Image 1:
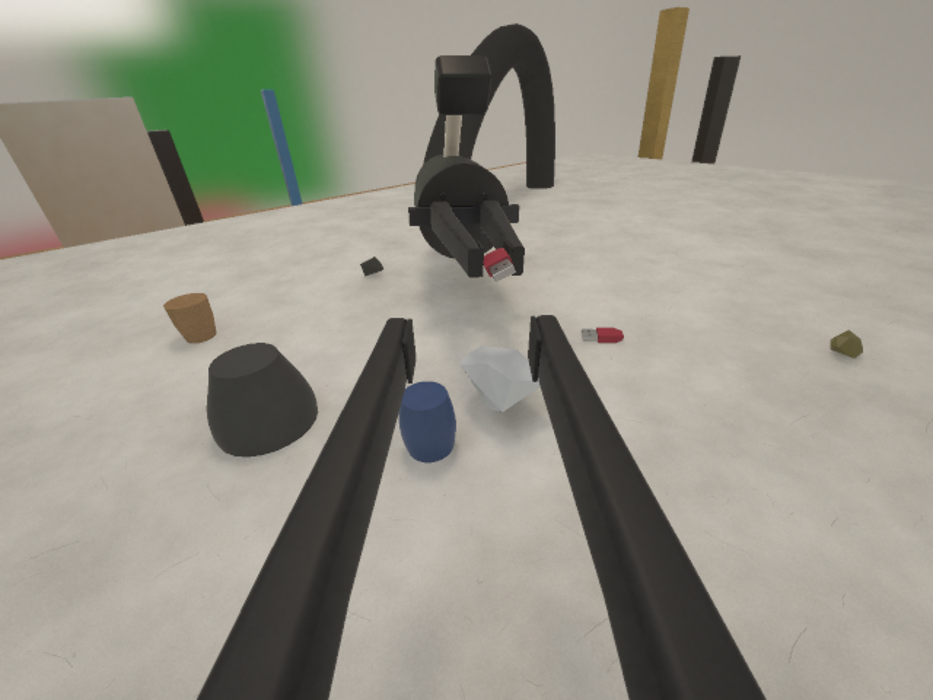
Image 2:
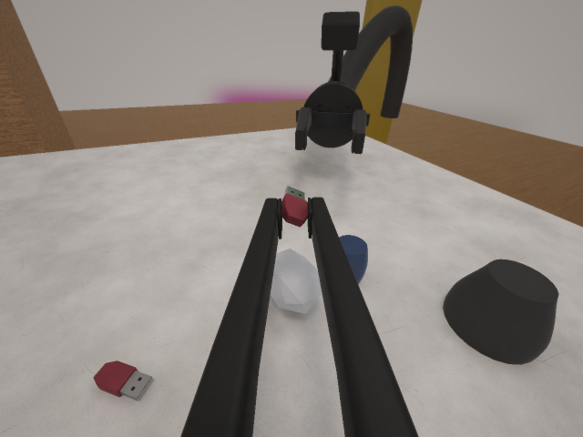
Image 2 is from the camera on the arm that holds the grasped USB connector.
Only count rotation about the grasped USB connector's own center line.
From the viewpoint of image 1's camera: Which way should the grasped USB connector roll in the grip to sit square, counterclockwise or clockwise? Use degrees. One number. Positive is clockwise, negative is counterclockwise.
26
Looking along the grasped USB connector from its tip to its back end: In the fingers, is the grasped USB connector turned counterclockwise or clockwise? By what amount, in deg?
26 degrees counterclockwise
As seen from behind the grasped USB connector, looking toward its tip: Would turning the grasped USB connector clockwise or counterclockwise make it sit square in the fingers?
Counterclockwise
